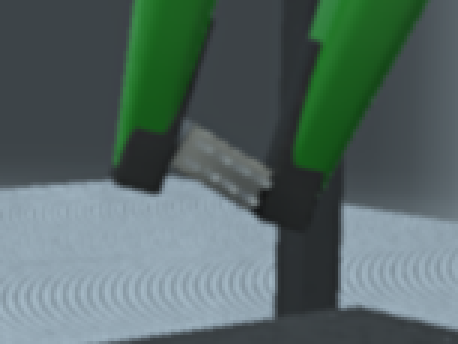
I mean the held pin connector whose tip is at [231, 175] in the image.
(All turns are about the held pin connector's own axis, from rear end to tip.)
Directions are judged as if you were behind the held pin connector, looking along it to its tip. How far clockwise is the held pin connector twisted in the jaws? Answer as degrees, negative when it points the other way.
-18
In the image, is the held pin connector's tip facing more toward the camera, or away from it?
toward
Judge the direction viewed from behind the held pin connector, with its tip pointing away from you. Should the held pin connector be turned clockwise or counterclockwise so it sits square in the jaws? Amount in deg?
18° clockwise
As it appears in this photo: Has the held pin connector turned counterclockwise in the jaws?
no
